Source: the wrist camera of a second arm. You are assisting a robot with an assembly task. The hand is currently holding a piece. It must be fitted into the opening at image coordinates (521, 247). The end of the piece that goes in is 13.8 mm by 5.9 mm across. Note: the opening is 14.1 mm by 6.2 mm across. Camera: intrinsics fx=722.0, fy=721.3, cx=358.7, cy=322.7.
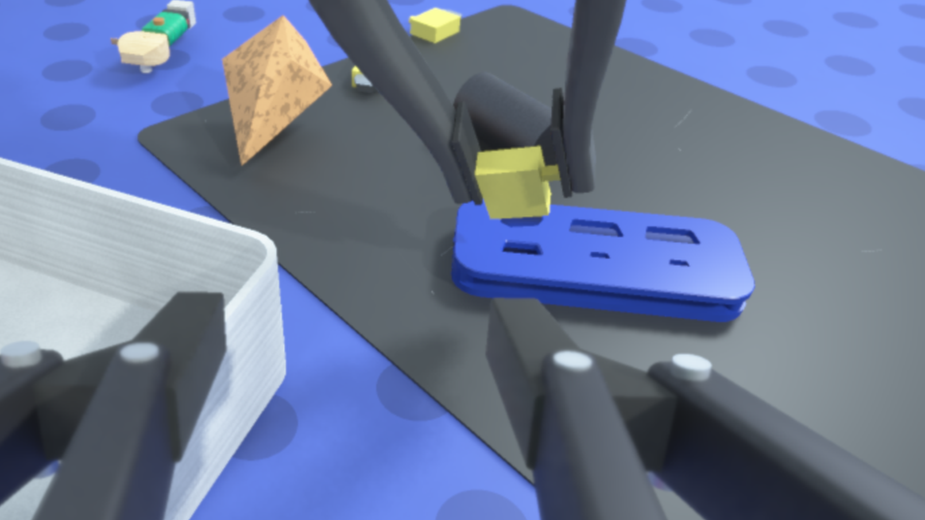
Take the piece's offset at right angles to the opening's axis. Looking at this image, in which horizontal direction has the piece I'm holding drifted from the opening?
To the left.
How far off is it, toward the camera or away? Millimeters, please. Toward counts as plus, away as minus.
+12.4 mm
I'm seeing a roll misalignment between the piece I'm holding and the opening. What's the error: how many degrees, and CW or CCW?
5° CW
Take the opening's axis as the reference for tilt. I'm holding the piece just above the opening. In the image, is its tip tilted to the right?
Yes
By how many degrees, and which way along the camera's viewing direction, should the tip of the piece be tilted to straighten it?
21° toward the camera
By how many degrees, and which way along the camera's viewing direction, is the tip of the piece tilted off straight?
21° away from the camera
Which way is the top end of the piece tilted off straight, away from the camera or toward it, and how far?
Toward the camera, 21 degrees
